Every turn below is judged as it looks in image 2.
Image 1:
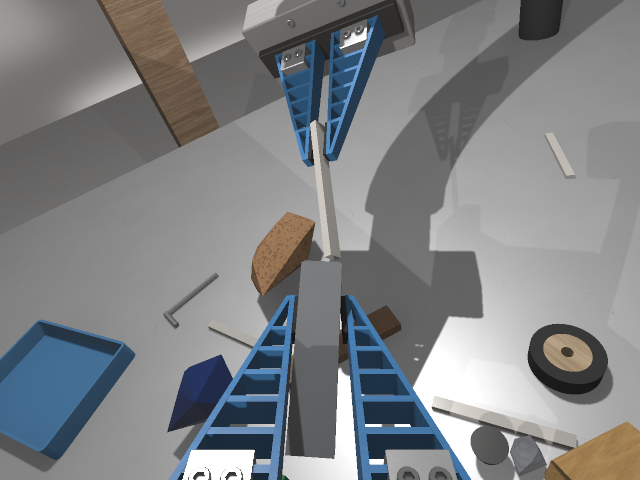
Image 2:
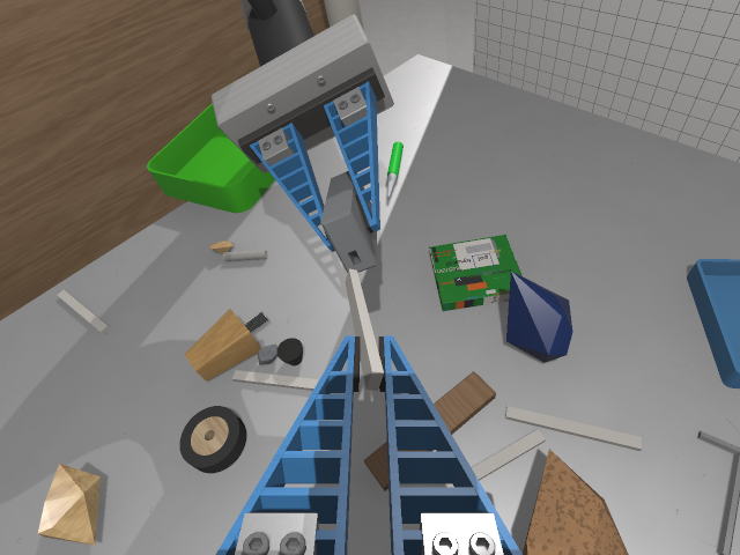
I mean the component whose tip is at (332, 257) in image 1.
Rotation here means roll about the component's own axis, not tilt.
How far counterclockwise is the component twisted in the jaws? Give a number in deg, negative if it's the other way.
-15
